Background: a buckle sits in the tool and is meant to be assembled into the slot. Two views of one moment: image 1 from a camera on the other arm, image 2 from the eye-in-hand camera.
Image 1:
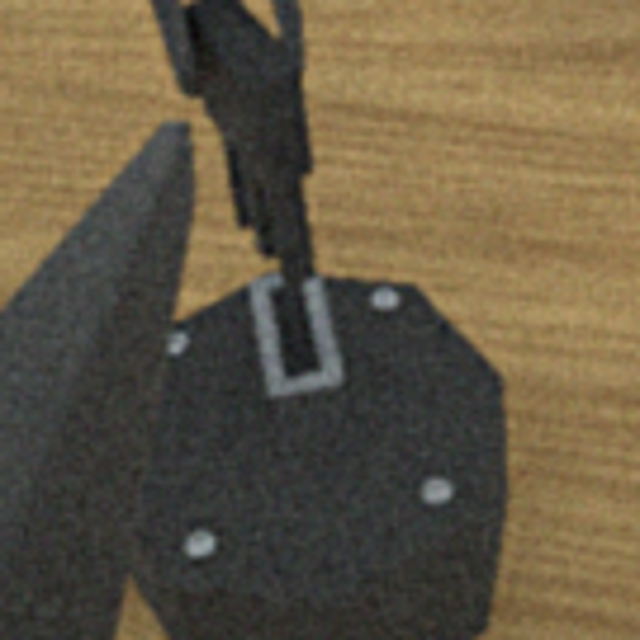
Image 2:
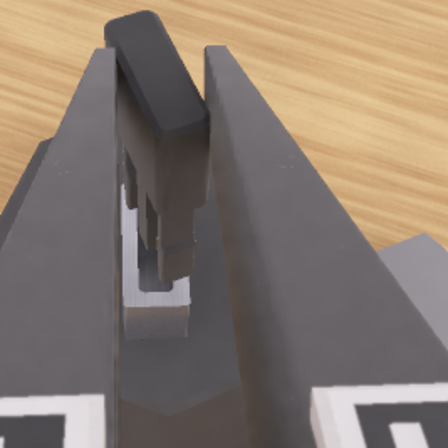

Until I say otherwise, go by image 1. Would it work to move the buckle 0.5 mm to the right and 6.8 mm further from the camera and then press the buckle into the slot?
No. That move goes the wrong way. Turn the buckle 20° clockwise, as seen from its top. Shift the buckle 0.5 mm to the right and 6.8 mm nearer to the camera. Then push it straight in.
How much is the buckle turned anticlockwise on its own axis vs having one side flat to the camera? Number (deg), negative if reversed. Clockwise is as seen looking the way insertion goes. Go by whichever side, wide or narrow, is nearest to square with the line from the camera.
21
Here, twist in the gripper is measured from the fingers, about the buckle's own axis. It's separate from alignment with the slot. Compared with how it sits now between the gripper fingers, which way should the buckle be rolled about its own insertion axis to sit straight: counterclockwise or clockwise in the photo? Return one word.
clockwise
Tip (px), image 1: (276,249)
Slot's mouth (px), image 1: (294,329)
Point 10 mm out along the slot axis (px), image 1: (287,291)
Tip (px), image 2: (158,237)
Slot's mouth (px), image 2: (154,242)
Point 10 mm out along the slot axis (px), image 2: (154,214)
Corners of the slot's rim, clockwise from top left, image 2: (136,195), (169,194), (173,291), (138,292)
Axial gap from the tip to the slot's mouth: 13.5 mm
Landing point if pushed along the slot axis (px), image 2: (158,273)
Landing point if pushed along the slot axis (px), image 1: (286,301)
